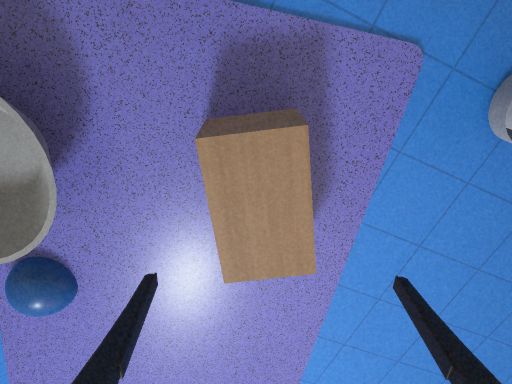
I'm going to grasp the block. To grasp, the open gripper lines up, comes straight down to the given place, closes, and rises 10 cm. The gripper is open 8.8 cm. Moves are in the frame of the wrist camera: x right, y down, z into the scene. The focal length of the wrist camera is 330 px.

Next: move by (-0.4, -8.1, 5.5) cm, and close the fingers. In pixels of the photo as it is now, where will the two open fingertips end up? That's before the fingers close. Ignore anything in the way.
(181, 99) and (344, 104)

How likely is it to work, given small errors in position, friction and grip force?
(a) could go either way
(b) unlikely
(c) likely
b

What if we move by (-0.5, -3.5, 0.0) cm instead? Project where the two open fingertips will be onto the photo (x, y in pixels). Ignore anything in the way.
(143, 182) and (380, 187)

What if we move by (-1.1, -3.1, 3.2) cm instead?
(153, 193) and (341, 197)
